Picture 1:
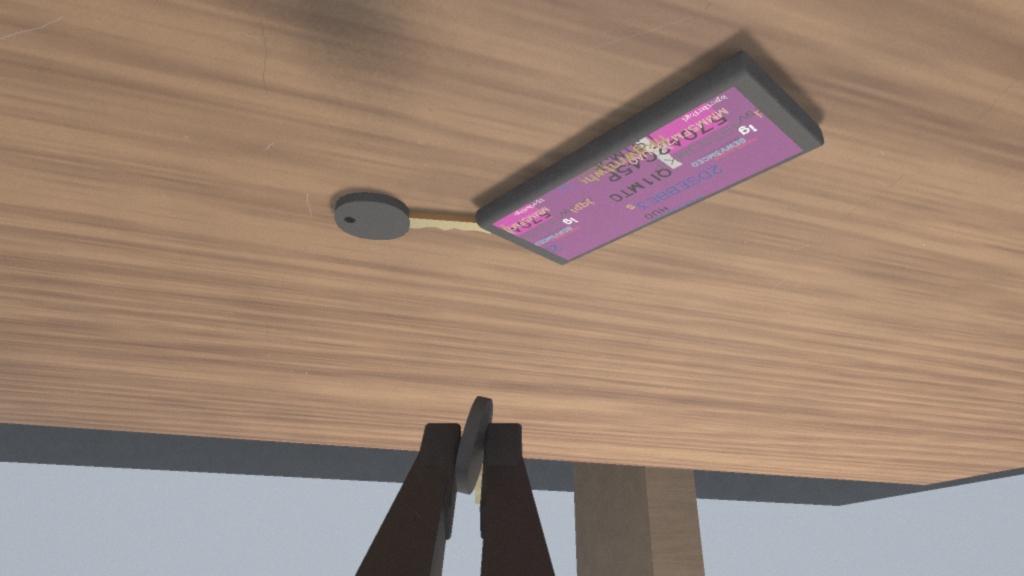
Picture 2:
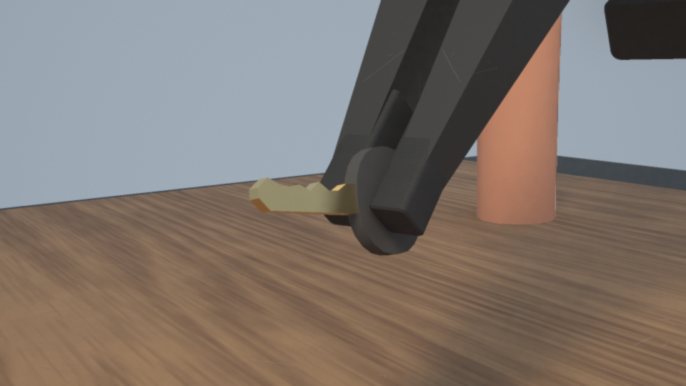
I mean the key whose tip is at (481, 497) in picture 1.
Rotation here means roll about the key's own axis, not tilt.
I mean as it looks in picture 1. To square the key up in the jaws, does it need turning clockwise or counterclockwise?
Counterclockwise
